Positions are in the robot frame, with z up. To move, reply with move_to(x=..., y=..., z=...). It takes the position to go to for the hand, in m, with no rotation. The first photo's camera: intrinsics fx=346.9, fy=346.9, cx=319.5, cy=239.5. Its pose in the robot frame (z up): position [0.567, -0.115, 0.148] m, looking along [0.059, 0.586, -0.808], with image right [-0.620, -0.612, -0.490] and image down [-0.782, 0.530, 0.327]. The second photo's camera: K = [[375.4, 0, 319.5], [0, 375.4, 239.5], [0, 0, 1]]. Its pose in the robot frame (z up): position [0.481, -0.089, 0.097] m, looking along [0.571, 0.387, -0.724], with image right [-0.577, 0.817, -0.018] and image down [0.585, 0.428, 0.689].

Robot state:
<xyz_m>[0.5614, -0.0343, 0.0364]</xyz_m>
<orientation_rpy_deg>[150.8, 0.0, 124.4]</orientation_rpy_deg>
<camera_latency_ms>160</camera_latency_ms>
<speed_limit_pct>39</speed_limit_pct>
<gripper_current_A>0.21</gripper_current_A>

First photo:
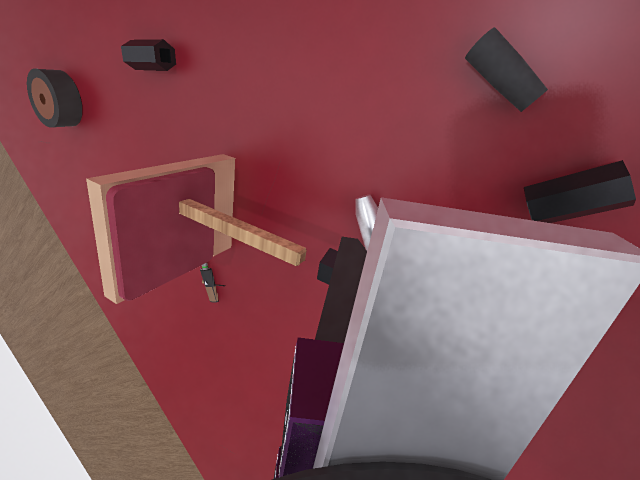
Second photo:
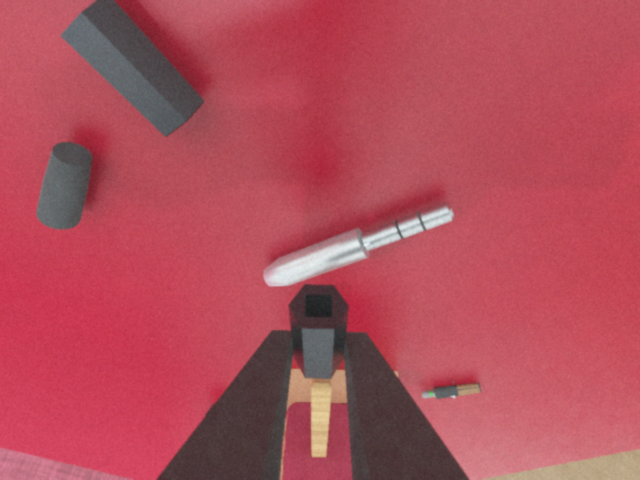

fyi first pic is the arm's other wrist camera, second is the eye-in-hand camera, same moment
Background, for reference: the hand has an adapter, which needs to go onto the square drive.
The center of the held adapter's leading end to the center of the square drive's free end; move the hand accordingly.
move_to(x=0.5694, y=-0.0275, z=0.0372)
